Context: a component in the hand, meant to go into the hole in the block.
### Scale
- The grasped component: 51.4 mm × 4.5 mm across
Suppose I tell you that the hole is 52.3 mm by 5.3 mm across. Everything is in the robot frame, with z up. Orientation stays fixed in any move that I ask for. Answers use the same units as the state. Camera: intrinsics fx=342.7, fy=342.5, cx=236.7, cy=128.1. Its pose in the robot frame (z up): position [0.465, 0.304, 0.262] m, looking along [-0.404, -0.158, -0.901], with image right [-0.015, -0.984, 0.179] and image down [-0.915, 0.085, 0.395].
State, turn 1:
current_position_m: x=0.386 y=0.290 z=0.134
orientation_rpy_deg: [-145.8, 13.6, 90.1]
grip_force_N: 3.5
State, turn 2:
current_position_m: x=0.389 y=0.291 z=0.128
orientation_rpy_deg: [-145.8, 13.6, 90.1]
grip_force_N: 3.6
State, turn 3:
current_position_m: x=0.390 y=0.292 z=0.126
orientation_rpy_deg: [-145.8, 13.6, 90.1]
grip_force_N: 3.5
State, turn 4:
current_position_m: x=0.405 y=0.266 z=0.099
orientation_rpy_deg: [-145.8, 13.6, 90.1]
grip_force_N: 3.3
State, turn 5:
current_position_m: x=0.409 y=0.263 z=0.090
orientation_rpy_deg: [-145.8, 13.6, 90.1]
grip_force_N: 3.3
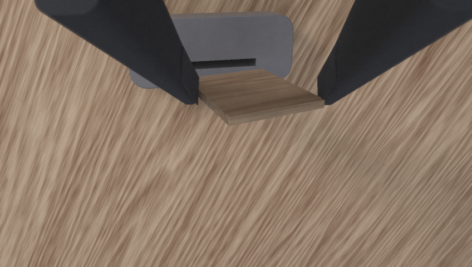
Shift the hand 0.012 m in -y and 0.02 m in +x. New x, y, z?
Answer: x=0.429 y=0.251 z=0.090

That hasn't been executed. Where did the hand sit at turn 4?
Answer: x=0.405 y=0.266 z=0.099

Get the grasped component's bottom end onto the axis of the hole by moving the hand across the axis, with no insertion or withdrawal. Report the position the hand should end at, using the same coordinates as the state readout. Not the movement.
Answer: x=0.411 y=0.264 z=0.090
